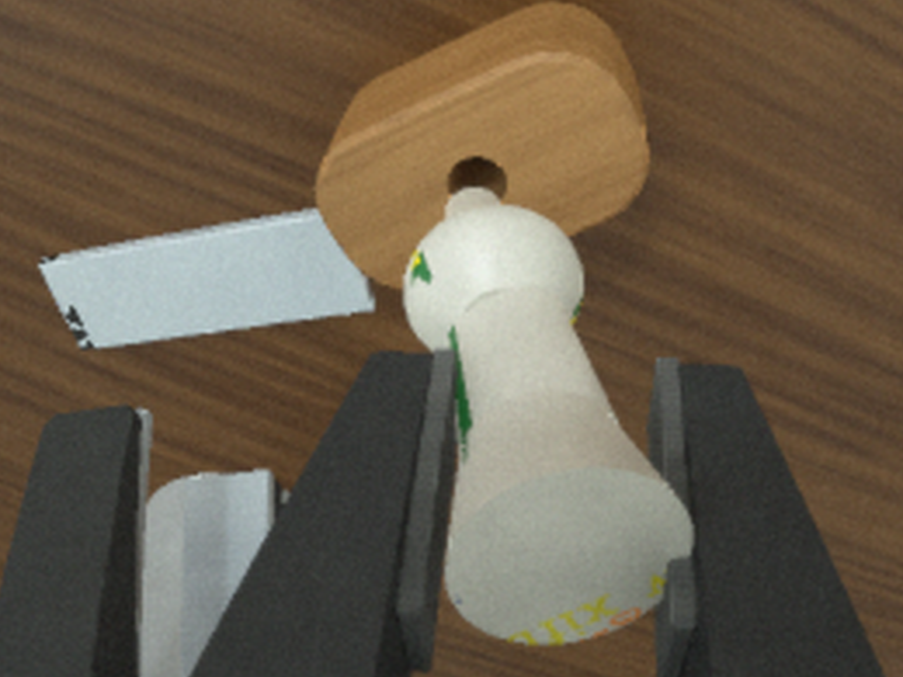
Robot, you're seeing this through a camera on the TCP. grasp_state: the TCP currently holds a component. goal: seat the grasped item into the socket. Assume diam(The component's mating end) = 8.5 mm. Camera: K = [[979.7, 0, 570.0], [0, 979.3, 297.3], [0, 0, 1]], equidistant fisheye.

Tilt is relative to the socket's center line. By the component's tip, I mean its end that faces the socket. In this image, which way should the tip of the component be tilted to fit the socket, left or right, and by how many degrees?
Right, 11 degrees
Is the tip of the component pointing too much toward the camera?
No
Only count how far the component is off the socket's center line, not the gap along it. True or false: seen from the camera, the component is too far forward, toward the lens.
False
